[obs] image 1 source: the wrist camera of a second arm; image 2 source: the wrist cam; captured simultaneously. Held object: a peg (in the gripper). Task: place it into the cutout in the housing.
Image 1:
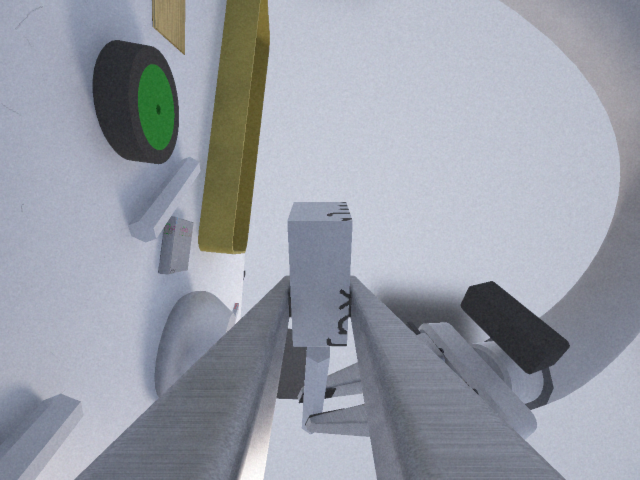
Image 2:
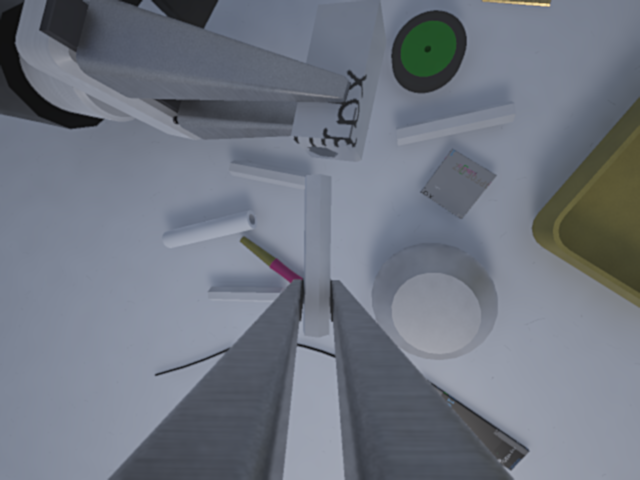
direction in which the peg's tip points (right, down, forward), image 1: [0.07, -0.84, -0.54]
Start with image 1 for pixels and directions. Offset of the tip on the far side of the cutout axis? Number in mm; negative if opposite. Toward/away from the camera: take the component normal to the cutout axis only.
-0.2
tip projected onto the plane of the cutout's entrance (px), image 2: (323, 152)
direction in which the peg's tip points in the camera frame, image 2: [0.01, -1.00, -0.01]
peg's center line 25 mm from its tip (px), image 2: (317, 233)
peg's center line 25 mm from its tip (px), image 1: (315, 381)
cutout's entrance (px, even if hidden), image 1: (319, 331)
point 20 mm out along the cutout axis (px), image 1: (319, 364)
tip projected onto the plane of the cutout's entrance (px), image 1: (318, 331)
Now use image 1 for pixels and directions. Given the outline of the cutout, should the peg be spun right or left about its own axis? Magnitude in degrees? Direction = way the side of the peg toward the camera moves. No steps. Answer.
0 degrees
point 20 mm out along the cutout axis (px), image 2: (314, 196)
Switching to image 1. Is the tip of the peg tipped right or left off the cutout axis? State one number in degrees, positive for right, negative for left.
4
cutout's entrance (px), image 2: (323, 152)
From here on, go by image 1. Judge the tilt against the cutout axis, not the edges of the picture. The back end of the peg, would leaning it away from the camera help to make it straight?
No
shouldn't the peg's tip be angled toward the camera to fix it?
no
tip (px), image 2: (318, 177)
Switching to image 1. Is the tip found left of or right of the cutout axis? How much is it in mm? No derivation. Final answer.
left, 0.5 mm
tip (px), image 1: (318, 351)
